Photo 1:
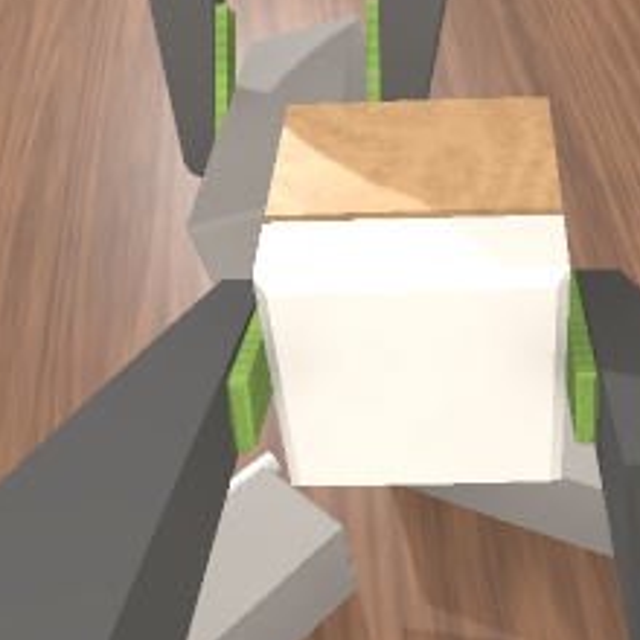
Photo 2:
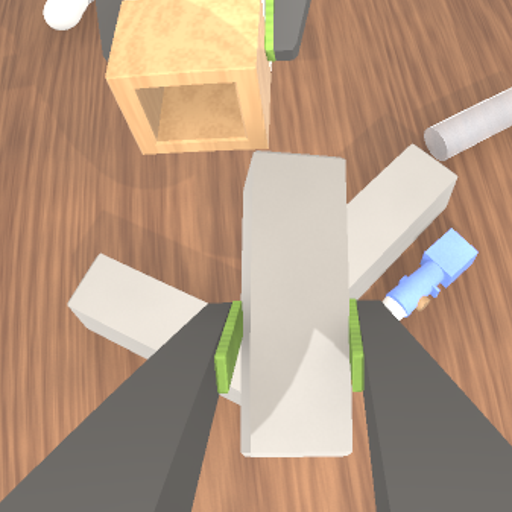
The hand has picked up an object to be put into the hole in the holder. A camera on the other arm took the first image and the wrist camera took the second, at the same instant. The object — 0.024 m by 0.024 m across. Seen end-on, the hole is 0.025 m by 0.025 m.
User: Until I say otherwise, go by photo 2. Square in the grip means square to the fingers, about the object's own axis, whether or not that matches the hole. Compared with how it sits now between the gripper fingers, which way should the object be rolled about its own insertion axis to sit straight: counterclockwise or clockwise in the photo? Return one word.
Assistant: counterclockwise

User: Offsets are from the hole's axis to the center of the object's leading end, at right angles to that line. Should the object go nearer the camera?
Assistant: Yes

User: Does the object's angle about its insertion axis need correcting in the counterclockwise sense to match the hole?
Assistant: Yes.

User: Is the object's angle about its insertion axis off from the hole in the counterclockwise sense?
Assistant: No.

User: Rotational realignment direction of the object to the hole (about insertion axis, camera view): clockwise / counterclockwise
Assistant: counterclockwise

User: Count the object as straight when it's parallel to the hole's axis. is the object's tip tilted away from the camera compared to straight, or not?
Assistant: no

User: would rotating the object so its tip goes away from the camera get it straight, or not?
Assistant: yes

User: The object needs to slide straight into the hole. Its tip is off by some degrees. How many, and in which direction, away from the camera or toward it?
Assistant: 5 degrees, toward the camera.

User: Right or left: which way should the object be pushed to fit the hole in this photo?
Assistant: It should be pushed to the left.

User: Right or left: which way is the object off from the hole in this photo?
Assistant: It's off to the right.
